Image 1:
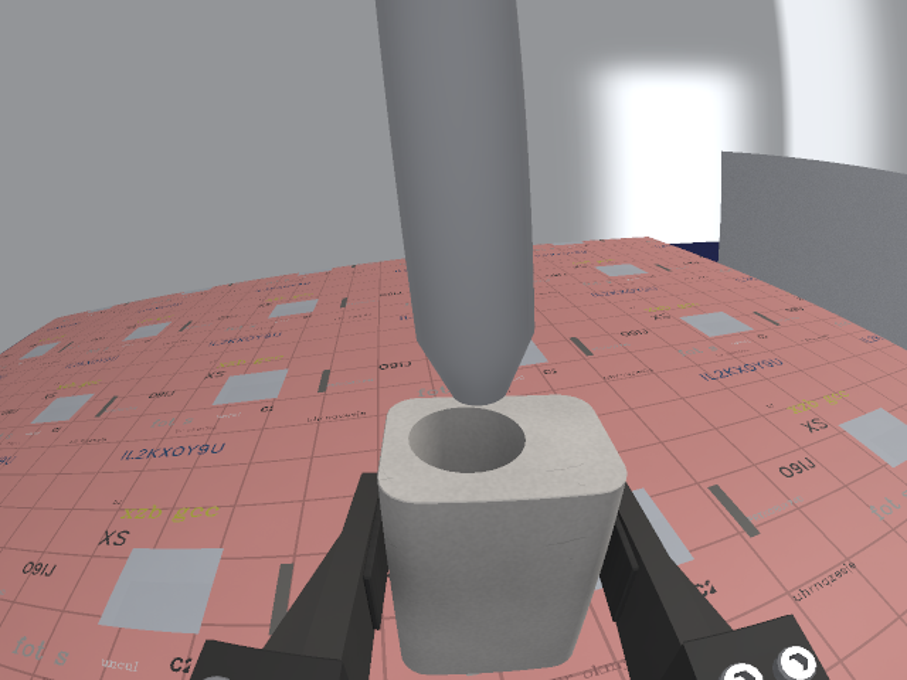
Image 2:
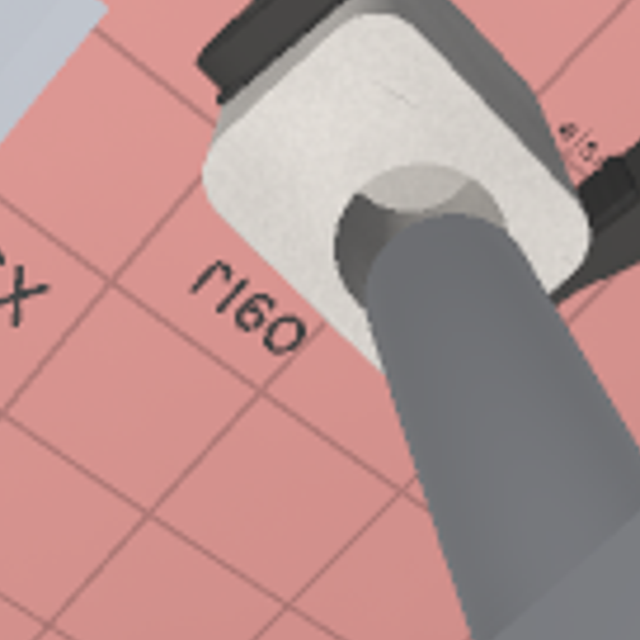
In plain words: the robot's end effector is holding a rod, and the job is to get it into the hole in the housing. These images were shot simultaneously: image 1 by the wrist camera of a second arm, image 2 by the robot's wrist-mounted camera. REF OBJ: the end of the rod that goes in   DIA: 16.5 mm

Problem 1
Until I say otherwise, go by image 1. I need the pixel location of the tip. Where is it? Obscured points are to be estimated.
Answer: [479, 389]

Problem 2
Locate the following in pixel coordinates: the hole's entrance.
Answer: [467, 436]

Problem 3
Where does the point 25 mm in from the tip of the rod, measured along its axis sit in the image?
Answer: [466, 222]

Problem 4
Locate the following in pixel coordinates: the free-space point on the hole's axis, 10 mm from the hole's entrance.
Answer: [468, 382]

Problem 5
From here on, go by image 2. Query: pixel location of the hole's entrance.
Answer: [421, 247]

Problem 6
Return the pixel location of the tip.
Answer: [432, 256]

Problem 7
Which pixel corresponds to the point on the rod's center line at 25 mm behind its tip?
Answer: [479, 362]

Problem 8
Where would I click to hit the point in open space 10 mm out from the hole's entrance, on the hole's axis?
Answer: [425, 282]

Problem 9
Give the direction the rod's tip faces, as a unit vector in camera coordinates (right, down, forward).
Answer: [-0.24, -0.37, 0.90]

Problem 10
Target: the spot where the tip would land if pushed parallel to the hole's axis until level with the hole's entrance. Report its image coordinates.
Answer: [427, 224]

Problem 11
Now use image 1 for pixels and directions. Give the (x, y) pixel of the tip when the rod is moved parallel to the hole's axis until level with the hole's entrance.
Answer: [477, 444]

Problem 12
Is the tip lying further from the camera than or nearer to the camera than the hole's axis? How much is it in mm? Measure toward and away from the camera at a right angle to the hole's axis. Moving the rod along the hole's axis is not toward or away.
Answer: 2 mm nearer

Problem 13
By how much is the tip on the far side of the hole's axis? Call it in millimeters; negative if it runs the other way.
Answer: -2

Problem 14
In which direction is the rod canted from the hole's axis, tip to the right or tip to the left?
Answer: Right

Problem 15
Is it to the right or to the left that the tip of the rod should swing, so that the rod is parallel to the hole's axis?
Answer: Left

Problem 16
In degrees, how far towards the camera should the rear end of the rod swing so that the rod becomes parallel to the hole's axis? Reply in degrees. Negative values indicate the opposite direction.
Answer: -5

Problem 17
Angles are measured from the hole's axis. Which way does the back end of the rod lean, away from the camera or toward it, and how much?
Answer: Toward the camera, 5 degrees.
